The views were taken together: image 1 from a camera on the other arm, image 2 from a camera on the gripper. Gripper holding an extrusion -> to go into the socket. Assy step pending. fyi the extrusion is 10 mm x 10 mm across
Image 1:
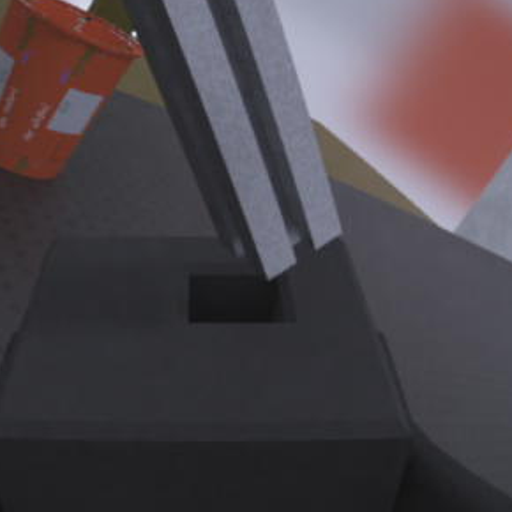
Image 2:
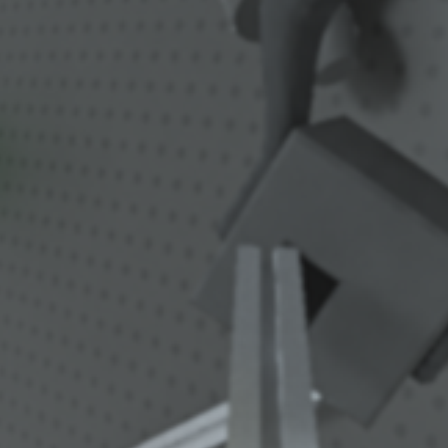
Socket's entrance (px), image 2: [297, 289]
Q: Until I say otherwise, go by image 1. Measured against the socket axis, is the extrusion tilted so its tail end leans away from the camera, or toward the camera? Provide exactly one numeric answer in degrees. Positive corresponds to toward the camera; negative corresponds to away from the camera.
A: 7.4
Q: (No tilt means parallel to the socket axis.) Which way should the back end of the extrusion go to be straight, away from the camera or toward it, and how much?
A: Away from the camera, 7.4 degrees.
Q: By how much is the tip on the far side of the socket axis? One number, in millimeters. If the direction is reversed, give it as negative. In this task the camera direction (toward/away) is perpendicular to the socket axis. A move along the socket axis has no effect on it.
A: -2
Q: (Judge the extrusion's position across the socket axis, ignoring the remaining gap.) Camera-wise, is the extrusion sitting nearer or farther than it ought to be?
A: nearer
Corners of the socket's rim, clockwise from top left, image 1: [188, 267], [277, 267], [286, 317], [187, 317]
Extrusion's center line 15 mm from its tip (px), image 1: [240, 121]
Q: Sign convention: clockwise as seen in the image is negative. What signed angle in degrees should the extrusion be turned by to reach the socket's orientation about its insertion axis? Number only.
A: -28.0
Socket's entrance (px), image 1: [235, 291]
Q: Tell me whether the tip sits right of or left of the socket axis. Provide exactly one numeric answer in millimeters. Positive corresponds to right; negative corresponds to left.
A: 5
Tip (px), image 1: [280, 239]
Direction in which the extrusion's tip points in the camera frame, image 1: [0.33, 0.73, 0.60]
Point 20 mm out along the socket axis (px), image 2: [259, 316]
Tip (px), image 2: [266, 274]
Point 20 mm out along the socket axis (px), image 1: [239, 131]
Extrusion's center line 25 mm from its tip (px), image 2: [267, 327]
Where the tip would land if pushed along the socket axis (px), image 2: [281, 265]
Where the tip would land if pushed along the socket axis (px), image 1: [276, 300]
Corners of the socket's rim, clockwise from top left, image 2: [287, 246], [339, 283], [306, 331], [256, 295]
